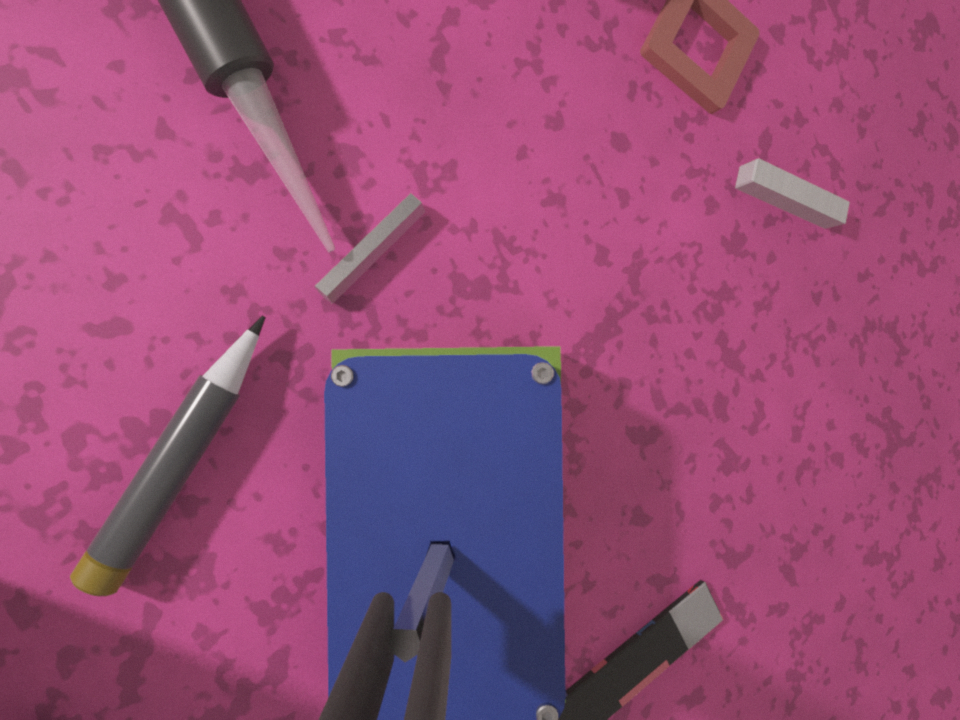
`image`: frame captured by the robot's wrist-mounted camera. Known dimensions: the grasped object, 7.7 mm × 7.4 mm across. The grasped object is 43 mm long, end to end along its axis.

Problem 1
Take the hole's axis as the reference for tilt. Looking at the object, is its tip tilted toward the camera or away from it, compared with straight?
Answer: toward
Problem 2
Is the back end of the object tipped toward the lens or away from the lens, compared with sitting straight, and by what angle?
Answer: Away from the lens, 6.5°
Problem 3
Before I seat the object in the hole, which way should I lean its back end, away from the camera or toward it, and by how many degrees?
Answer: Toward the camera, by 6.5 degrees.
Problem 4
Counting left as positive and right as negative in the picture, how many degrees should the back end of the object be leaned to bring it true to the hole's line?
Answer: -4.7°
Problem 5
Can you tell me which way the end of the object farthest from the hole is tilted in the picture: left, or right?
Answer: Left
